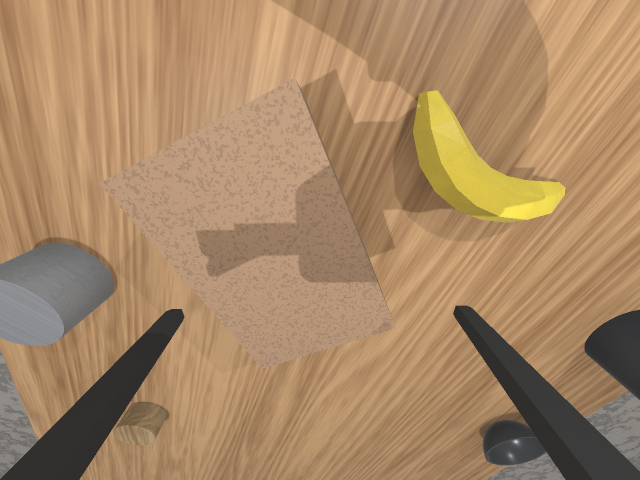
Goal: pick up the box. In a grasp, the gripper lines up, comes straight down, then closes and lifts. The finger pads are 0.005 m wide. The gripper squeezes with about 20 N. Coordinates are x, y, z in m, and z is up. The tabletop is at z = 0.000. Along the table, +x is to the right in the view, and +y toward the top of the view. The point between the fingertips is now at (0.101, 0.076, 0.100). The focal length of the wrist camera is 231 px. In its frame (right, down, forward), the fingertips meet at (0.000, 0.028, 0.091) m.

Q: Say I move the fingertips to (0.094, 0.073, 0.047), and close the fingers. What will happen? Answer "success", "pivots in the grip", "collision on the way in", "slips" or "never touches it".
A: collision on the way in
